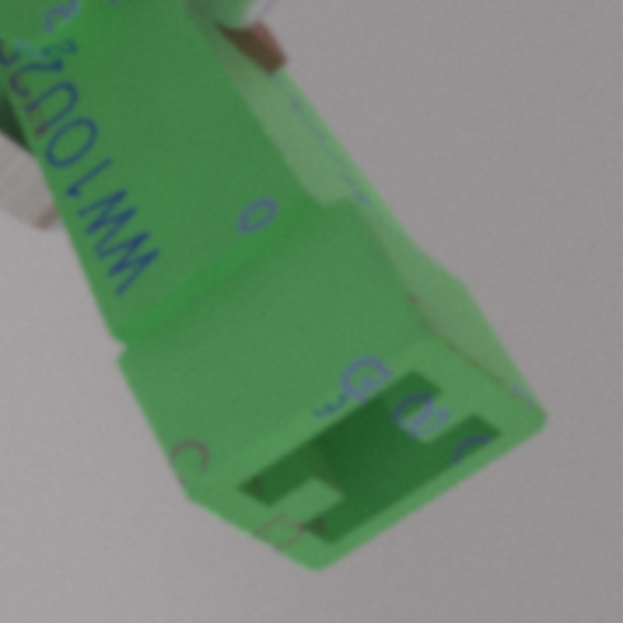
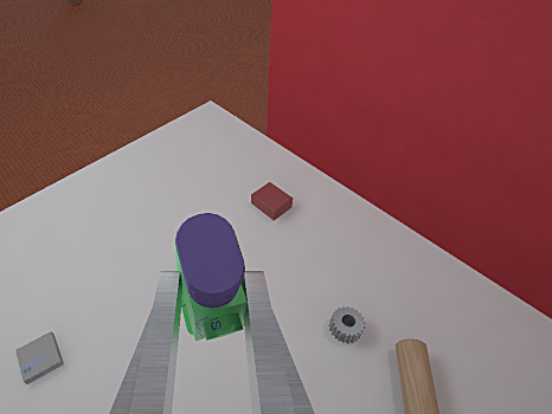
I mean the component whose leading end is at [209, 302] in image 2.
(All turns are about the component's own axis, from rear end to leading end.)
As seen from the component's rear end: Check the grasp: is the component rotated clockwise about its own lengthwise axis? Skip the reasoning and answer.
no
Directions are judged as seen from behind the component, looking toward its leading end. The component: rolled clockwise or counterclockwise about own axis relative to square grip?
counterclockwise
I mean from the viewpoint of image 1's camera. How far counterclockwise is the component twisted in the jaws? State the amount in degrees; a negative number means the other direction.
-16
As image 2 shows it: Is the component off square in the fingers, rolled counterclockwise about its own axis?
yes
